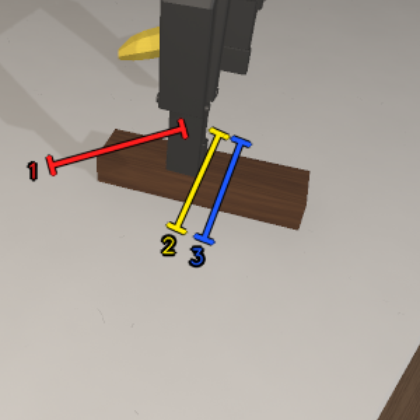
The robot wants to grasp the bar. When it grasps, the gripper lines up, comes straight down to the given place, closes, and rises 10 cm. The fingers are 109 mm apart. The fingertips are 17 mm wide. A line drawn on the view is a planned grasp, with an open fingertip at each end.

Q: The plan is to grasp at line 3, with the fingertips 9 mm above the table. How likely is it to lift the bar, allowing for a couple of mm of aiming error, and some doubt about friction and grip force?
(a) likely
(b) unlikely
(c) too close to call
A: a
